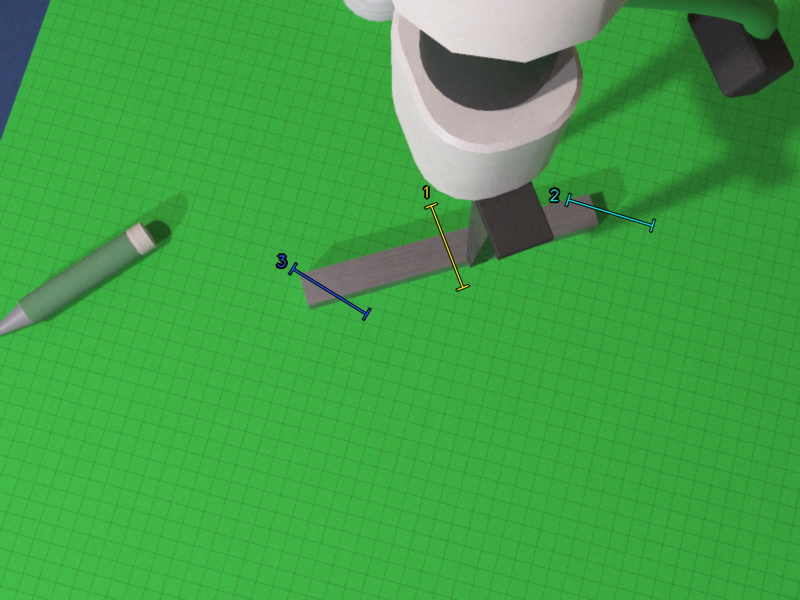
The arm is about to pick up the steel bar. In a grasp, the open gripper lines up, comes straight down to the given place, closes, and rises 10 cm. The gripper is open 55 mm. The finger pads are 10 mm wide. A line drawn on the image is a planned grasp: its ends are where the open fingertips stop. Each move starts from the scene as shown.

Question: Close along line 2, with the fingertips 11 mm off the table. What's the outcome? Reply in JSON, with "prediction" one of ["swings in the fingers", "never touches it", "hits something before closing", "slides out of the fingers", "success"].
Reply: {"prediction": "hits something before closing"}

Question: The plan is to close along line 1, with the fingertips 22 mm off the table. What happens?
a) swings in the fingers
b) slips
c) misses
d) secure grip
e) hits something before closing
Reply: c
